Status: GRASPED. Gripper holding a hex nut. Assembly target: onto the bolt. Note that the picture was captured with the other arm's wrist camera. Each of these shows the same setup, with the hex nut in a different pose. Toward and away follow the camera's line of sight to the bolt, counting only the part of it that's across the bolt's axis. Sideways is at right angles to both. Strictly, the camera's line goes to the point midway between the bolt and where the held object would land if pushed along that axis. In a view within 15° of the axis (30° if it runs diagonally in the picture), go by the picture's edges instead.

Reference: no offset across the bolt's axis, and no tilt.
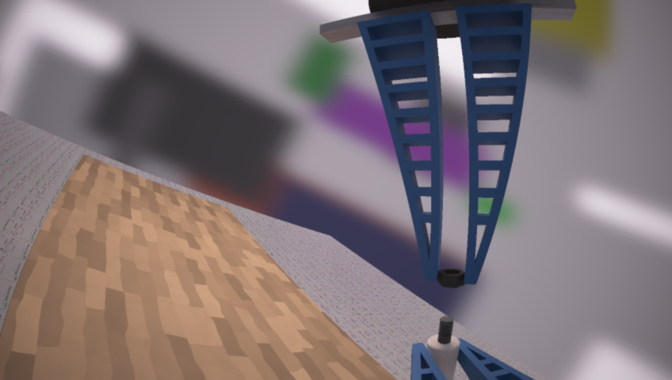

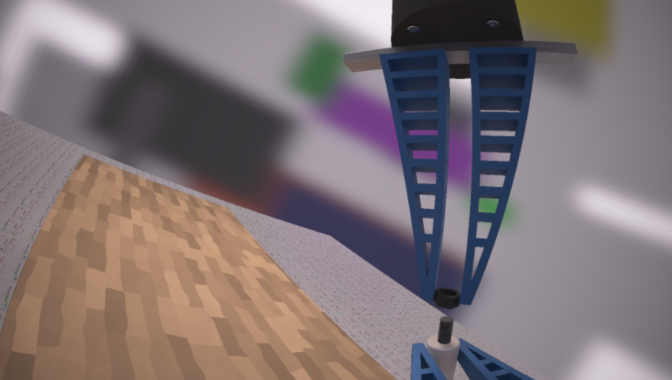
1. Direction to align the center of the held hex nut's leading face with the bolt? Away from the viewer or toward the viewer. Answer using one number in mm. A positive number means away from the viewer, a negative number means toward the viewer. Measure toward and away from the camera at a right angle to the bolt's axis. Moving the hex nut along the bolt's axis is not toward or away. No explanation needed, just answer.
-1

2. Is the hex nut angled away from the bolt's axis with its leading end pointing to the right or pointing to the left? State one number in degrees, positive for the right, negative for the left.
-8

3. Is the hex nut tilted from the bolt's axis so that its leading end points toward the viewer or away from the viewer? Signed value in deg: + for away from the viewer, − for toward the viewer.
1

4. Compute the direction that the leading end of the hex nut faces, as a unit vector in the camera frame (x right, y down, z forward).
[-0.11, 0.99, 0.10]

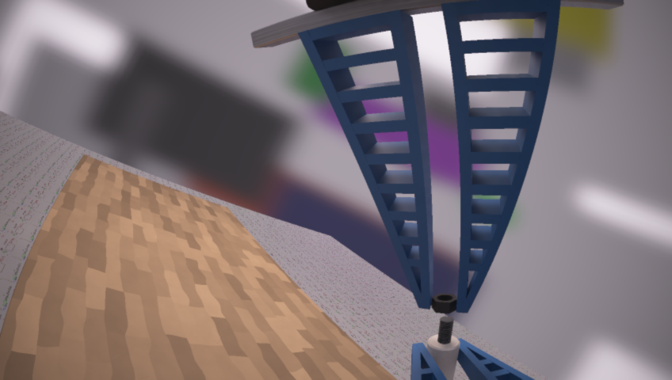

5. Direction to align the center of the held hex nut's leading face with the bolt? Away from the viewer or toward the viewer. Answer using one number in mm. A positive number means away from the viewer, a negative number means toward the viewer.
-1

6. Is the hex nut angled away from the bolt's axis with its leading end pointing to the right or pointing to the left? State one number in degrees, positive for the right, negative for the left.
2

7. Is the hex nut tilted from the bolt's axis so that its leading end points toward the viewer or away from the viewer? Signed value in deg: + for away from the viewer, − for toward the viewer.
0

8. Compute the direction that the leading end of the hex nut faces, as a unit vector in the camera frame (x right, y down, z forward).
[0.04, 1.00, 0.02]

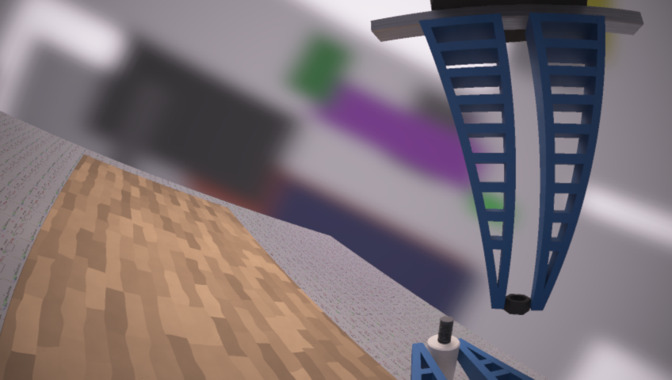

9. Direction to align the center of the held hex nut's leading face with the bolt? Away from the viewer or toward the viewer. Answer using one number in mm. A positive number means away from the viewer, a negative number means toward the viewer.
3

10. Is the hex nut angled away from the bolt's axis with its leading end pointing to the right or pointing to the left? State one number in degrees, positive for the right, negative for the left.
0

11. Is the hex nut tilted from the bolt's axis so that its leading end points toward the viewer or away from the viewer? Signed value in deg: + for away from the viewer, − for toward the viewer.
-3

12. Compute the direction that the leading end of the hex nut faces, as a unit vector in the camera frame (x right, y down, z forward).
[-0.03, 1.00, 0.00]

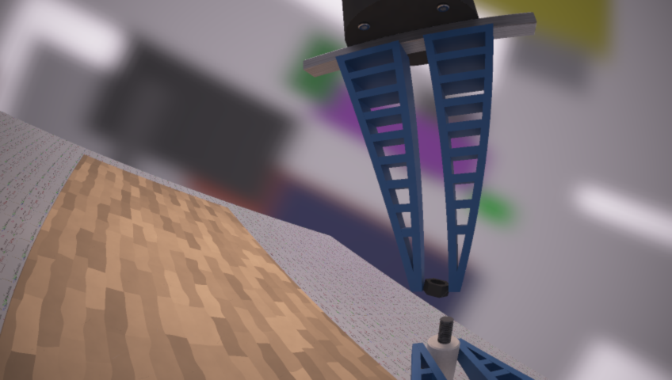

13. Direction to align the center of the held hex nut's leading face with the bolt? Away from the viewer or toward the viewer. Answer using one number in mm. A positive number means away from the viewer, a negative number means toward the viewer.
-4

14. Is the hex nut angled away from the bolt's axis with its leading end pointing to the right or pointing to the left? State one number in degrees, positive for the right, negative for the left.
-9

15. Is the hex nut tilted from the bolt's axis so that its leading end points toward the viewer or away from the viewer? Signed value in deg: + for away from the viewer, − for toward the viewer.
-4

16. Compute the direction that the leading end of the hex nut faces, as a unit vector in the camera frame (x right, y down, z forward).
[-0.16, 0.99, 0.03]

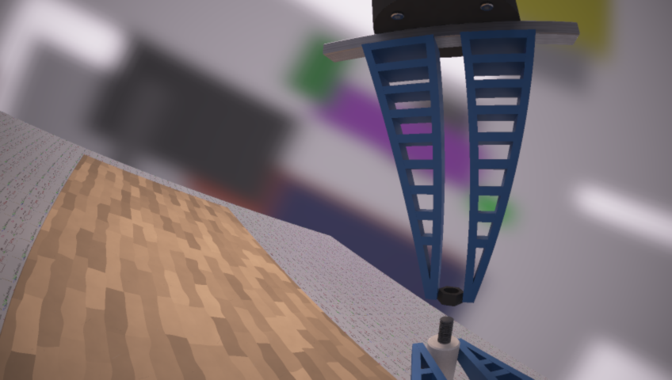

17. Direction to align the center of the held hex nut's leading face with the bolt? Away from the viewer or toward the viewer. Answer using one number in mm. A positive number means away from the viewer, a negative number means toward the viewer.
-4

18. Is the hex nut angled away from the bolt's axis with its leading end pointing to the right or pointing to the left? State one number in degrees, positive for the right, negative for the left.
-2

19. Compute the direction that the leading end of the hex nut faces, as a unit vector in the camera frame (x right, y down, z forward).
[-0.04, 1.00, 0.05]

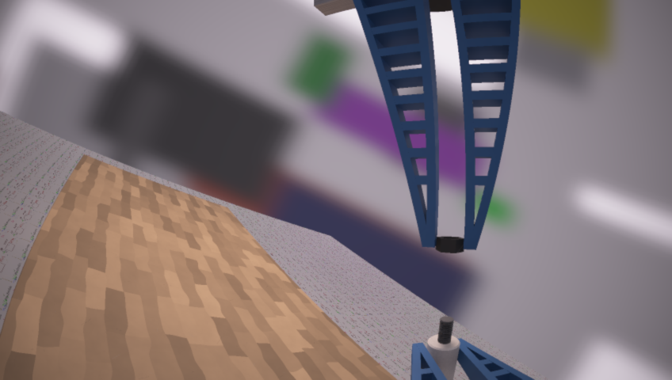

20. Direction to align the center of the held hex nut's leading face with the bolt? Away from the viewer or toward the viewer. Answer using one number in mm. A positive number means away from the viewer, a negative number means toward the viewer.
3

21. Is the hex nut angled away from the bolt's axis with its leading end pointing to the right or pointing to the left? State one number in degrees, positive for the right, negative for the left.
-1

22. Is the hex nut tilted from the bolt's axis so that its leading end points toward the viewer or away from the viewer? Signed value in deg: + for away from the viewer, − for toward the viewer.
-4

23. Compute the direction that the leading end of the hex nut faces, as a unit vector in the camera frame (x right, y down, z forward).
[-0.04, 1.00, -0.04]

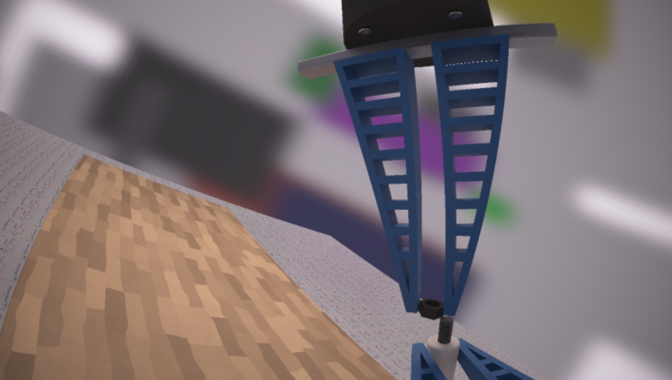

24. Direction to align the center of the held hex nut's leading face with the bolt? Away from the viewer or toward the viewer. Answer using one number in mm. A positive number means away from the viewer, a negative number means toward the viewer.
-2

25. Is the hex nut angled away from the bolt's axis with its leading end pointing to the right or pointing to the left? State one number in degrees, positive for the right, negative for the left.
-8

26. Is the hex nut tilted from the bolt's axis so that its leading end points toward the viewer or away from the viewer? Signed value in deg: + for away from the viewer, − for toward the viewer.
0

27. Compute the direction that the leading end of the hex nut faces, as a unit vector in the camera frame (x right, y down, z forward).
[-0.13, 0.99, 0.09]
